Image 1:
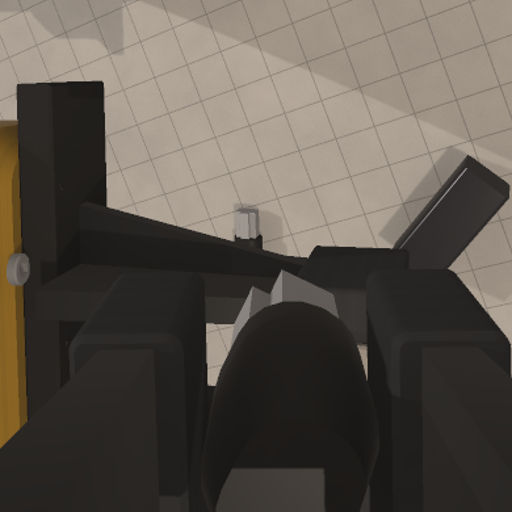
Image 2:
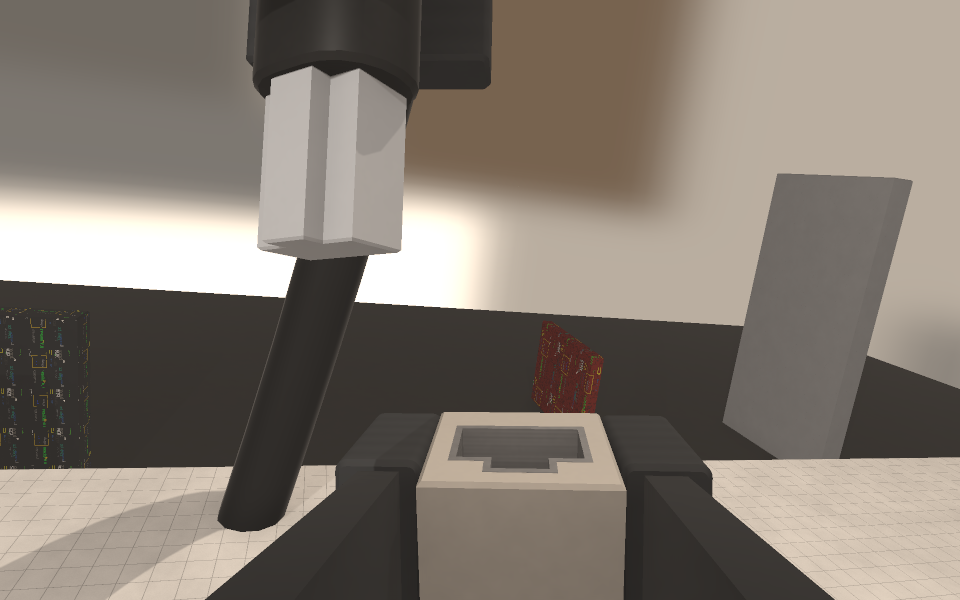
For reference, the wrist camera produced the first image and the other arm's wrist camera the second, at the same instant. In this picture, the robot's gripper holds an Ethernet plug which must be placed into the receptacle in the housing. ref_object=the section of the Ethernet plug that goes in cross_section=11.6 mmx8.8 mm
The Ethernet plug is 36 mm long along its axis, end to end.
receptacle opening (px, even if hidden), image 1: (331, 405)
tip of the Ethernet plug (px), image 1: (286, 324)
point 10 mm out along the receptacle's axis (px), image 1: (315, 436)
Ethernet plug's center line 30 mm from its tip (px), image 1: (289, 455)
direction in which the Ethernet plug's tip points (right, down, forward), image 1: [0.05, -0.08, 1.00]
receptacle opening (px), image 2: (519, 442)
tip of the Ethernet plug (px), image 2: (328, 251)
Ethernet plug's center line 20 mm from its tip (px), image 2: (338, 44)
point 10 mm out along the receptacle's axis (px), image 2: (519, 343)
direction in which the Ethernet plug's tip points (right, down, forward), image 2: [-0.02, 1.00, -0.10]
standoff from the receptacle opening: 19.0 mm
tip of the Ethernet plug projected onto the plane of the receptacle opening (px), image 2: (340, 445)
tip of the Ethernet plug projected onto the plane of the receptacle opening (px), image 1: (321, 282)

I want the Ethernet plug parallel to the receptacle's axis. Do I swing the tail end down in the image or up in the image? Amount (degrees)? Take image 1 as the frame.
up, 1°

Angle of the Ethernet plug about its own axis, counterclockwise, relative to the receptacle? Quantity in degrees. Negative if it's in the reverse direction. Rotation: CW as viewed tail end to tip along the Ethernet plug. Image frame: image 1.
-26

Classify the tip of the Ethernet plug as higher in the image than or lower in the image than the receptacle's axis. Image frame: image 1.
higher

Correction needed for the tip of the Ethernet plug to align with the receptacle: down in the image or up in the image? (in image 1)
down

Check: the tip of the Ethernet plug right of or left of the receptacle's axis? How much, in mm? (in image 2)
left, 17.5 mm

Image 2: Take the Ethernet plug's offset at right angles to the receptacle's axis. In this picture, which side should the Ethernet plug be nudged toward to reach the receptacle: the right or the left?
It should be nudged toward the right.
